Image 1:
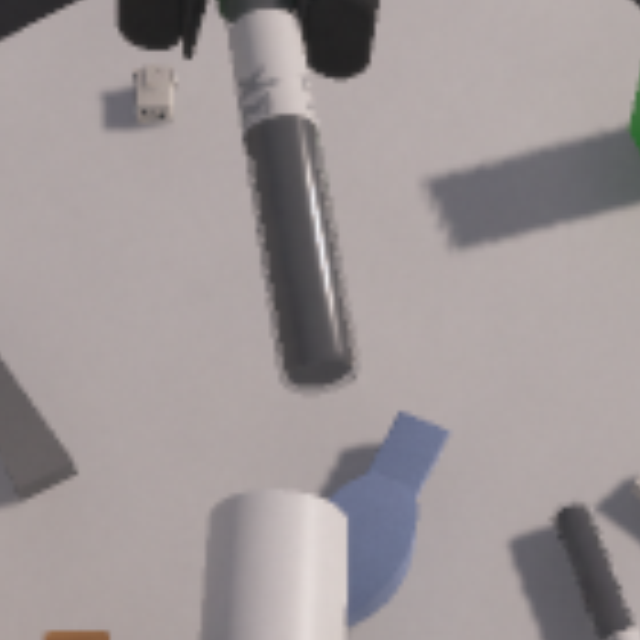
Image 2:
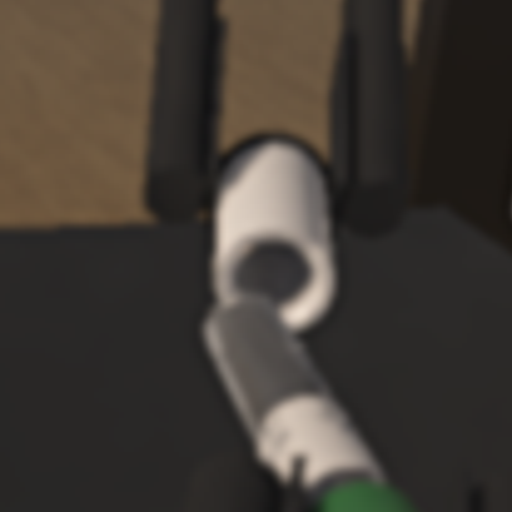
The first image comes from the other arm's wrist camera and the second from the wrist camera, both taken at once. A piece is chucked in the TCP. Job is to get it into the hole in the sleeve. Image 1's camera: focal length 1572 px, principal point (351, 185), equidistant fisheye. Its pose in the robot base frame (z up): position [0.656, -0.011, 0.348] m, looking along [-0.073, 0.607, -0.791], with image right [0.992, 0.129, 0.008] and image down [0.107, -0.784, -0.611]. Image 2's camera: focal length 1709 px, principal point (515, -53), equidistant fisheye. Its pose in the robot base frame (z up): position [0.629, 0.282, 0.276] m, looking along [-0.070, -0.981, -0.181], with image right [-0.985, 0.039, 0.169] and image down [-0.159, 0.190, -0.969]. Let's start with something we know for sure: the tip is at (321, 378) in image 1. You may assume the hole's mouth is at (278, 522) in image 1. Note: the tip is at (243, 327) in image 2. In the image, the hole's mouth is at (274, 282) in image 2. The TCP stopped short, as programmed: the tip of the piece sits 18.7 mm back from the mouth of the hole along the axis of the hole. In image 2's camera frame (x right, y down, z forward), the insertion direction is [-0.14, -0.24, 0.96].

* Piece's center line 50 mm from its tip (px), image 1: (266, 48)
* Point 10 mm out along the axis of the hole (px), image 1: (281, 447)
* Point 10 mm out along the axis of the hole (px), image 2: (275, 313)
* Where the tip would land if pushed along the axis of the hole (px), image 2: (244, 266)
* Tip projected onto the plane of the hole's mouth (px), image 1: (316, 516)
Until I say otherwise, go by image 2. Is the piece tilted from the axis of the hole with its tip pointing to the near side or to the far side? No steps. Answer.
Far side
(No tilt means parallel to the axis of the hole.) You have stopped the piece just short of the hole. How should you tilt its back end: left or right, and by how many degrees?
Left, 11.1°
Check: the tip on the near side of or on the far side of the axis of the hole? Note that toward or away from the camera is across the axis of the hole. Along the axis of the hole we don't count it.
Near side
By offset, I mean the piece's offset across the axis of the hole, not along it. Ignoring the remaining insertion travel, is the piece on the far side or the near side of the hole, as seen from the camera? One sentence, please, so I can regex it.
It is on the near side.
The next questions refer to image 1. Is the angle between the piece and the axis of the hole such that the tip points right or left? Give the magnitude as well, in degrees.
Right, 10.5°
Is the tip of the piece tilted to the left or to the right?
The tip is tilted to the right.
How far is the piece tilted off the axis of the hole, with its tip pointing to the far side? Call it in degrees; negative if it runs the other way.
6.6
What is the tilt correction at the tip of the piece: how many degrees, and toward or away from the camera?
6.6° toward the camera
